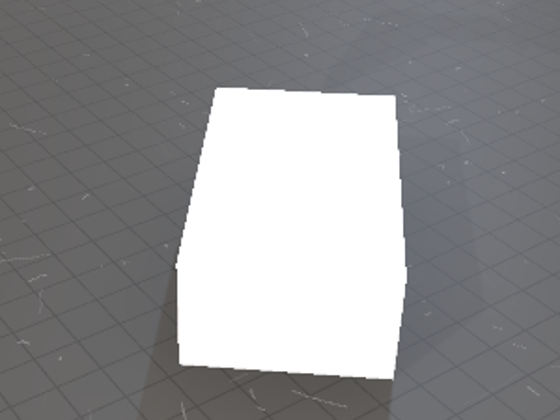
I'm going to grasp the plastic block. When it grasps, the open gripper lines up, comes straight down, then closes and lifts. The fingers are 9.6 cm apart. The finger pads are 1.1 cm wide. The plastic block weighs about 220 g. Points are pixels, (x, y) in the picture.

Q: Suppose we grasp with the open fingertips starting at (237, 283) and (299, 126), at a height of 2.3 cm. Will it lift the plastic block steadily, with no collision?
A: No.
